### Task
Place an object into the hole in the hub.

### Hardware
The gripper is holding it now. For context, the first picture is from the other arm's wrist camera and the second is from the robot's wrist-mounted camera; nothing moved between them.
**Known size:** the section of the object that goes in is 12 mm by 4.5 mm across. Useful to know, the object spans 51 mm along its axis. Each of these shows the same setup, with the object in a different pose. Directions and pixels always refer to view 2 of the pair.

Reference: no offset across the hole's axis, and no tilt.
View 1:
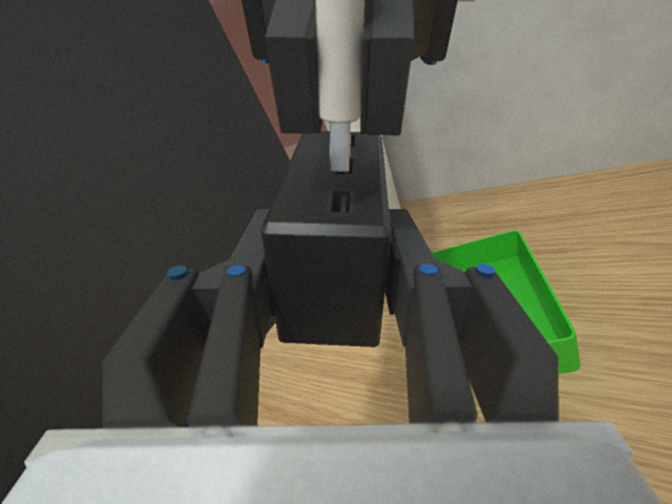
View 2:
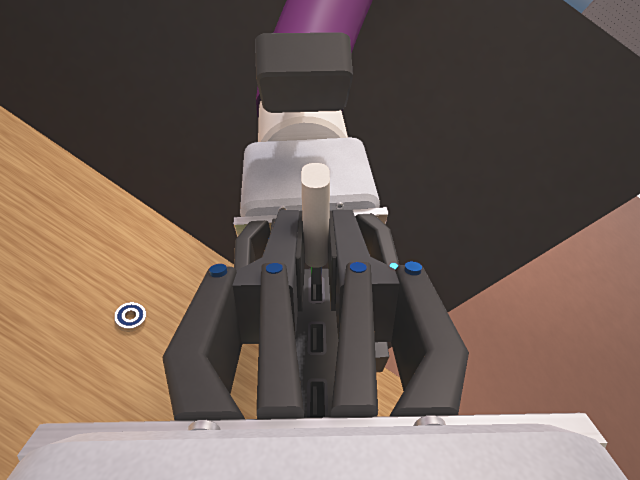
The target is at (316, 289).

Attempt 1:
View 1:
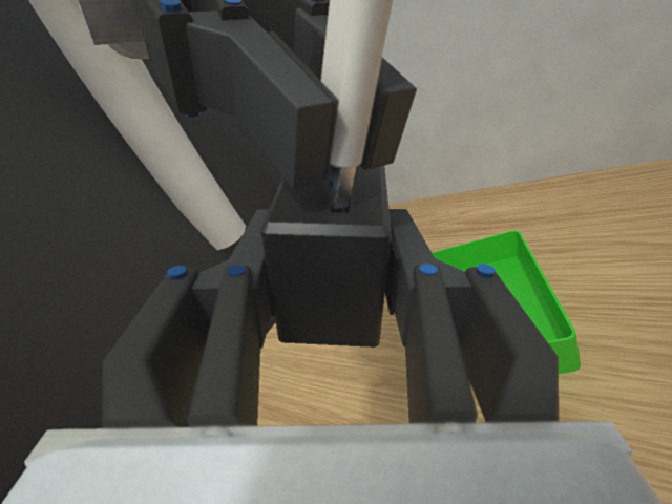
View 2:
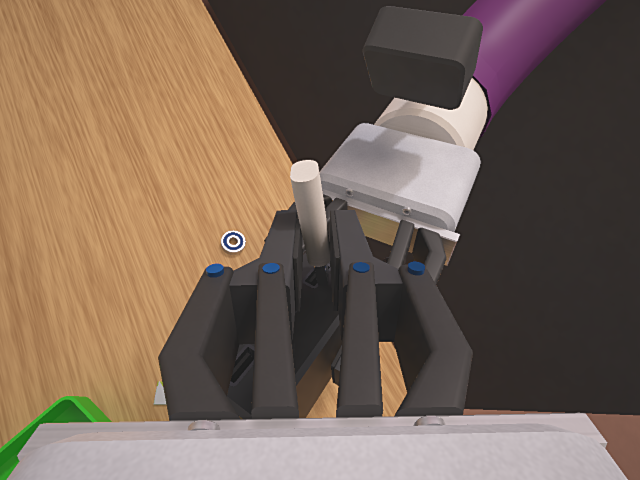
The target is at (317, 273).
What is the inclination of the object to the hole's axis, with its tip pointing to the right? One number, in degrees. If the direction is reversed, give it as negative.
7

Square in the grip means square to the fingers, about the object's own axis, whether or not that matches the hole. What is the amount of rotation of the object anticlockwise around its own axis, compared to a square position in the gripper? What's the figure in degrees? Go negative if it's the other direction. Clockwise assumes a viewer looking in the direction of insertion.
0

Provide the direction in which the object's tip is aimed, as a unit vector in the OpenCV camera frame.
[0.12, 0.74, 0.66]

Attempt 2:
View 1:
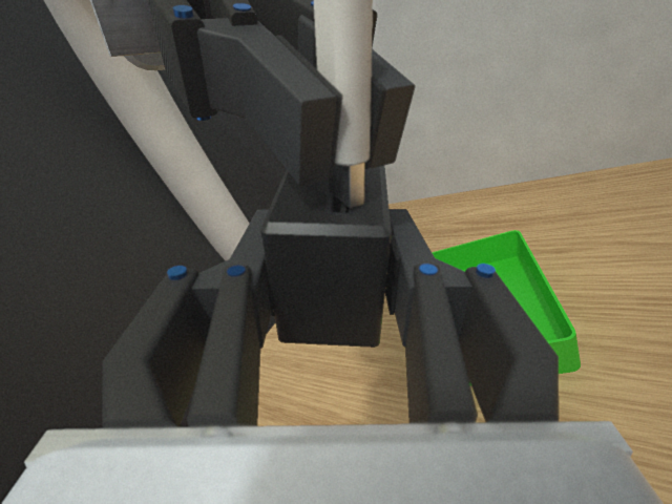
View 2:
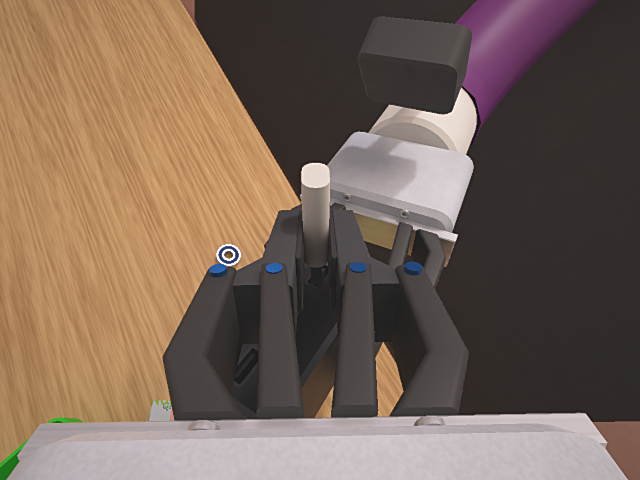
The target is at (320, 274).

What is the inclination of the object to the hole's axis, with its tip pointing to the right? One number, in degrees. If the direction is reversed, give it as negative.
0

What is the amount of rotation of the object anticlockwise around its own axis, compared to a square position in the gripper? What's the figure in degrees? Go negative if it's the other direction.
0

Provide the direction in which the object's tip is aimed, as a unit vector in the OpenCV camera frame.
[-0.01, 0.70, 0.71]

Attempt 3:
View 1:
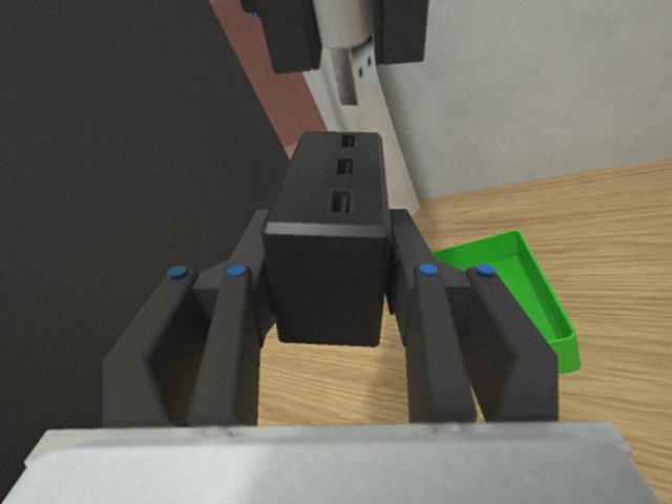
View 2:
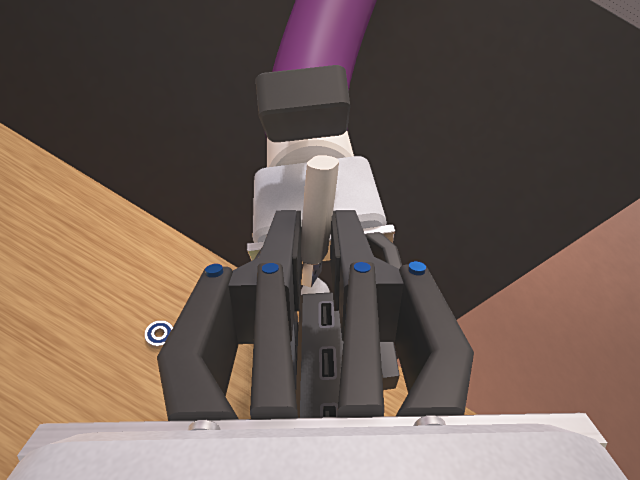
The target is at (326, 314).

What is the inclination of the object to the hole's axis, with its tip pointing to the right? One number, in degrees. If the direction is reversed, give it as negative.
-11

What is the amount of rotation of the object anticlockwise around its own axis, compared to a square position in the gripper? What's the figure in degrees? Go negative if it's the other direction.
-21

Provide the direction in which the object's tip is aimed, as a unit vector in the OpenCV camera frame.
[-0.10, 0.83, 0.54]

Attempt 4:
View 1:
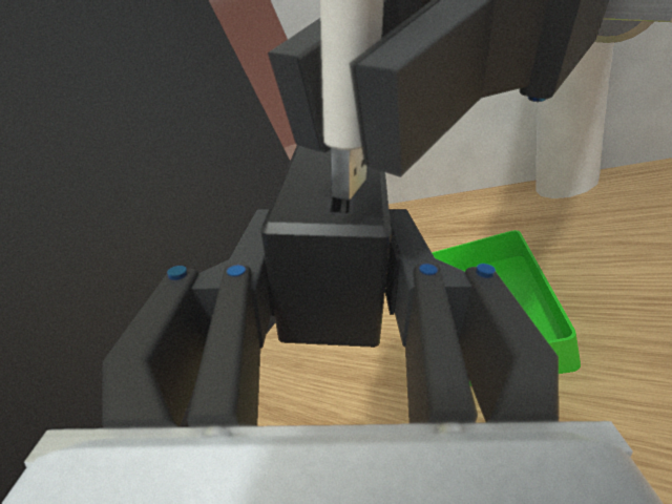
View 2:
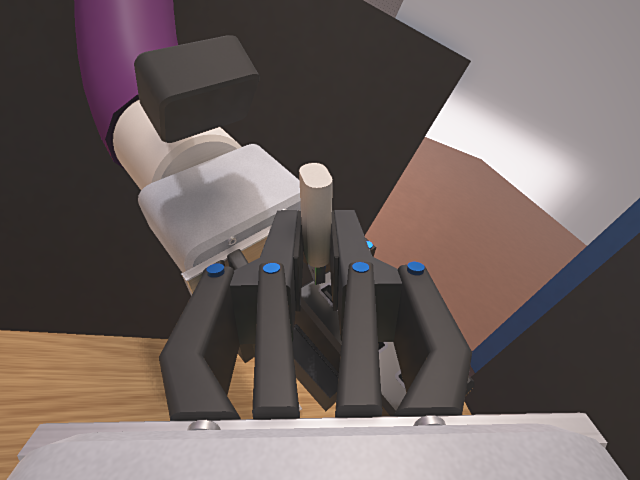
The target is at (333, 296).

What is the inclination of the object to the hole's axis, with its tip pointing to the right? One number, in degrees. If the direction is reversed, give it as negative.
0

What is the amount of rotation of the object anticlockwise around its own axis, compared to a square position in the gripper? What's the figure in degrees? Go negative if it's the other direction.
17

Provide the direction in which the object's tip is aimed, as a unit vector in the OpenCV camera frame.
[-0.01, 0.70, 0.71]

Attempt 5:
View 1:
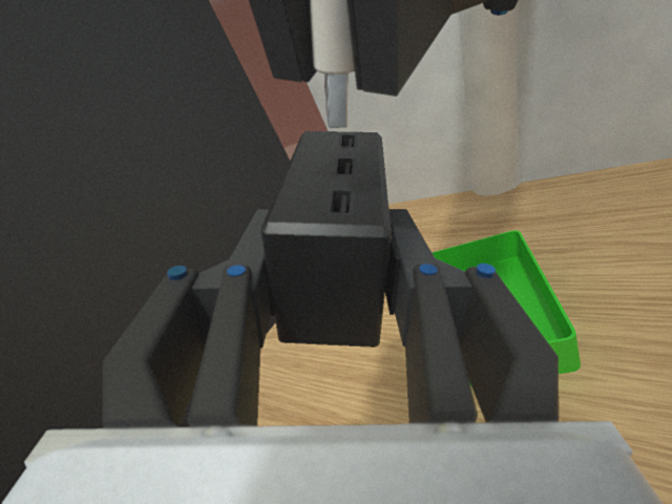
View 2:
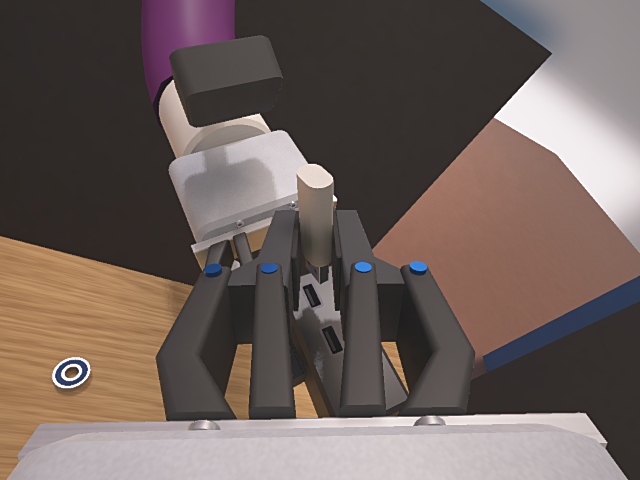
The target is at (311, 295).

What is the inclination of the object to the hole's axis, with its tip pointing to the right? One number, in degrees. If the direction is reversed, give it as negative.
2

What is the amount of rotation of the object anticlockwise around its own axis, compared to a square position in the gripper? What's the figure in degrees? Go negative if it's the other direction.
32

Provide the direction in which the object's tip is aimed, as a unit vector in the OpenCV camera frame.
[0.00, 0.69, 0.72]
